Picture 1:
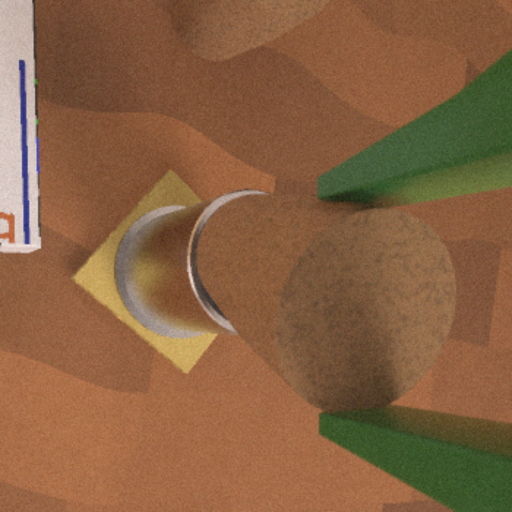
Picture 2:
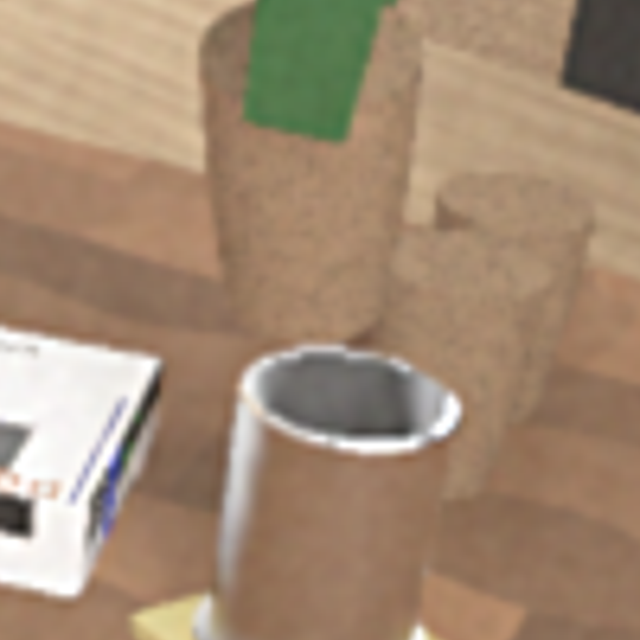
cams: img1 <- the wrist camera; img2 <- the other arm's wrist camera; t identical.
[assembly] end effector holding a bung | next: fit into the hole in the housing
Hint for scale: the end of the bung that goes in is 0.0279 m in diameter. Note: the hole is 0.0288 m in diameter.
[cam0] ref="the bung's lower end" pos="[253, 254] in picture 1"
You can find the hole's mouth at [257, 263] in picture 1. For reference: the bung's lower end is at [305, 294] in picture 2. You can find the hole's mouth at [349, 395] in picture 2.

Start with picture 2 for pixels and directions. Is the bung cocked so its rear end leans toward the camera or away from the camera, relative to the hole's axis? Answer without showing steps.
toward

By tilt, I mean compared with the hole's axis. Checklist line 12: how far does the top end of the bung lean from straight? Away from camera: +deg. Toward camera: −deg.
-16°

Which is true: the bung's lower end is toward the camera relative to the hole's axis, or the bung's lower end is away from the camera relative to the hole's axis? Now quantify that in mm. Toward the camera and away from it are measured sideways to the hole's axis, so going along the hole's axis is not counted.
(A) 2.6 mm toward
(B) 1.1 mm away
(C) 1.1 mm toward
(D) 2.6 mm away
B

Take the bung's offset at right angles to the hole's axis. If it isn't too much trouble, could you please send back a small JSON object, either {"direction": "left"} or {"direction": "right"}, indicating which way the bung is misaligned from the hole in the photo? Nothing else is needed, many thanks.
{"direction": "left"}

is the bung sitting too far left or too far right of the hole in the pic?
too far left
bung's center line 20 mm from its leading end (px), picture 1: [301, 279]
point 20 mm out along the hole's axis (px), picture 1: [307, 256]
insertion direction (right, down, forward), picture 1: [-0.56, -0.04, 0.83]
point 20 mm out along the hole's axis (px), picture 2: [370, 270]
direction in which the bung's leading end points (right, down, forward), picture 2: [0.08, 0.72, 0.69]
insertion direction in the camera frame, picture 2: [-0.07, 0.87, 0.50]
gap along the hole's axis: 14.5 mm
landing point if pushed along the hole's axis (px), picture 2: [291, 383]
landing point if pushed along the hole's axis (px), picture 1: [220, 259]

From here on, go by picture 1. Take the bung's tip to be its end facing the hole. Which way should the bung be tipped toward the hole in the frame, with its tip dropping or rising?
dropping

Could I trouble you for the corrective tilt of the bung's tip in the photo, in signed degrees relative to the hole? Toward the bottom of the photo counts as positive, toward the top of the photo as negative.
+15°

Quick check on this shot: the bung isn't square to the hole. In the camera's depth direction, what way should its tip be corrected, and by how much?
Toward the camera, 7°

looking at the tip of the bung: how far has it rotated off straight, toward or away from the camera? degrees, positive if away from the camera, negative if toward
+7°
